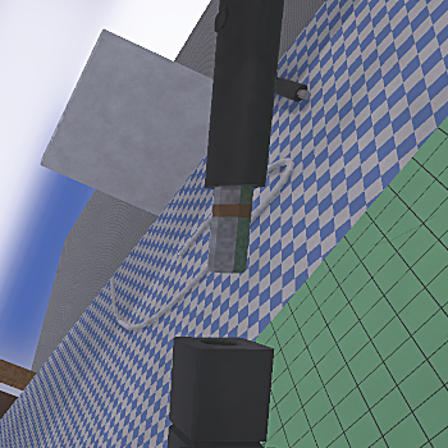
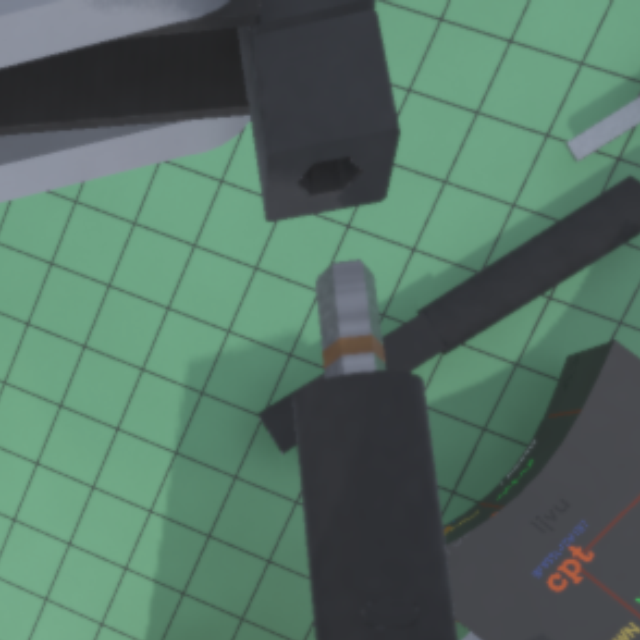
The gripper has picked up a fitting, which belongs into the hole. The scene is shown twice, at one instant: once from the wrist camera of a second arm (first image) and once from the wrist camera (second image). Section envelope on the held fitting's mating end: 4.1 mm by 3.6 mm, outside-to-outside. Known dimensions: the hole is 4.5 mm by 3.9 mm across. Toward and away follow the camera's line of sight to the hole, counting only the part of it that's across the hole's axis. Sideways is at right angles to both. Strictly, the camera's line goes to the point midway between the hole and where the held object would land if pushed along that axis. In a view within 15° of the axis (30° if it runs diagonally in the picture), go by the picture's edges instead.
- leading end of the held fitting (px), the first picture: (226, 272)
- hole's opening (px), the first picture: (221, 342)
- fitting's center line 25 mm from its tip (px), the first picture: (248, 32)
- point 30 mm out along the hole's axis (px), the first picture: (240, 66)
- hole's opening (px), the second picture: (328, 178)
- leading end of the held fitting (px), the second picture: (343, 272)
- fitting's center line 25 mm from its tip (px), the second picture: (381, 607)
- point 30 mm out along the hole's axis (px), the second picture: (393, 561)
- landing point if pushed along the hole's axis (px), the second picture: (328, 178)
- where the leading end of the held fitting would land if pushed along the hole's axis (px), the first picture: (221, 342)
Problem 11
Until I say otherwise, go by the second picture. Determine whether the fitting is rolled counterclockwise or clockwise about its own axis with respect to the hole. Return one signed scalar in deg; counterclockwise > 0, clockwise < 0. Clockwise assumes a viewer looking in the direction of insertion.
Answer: -1.5
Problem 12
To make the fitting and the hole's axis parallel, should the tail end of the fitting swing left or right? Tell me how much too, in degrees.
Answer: right, 2.6°
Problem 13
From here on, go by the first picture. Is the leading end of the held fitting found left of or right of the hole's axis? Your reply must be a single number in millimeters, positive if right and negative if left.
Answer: 0
